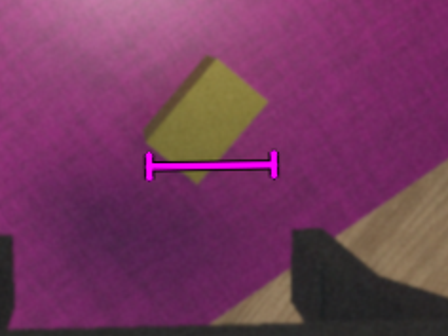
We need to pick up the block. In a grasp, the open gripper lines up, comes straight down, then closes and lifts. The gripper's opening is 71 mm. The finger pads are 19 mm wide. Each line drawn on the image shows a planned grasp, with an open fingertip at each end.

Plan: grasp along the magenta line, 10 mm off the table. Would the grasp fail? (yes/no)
yes
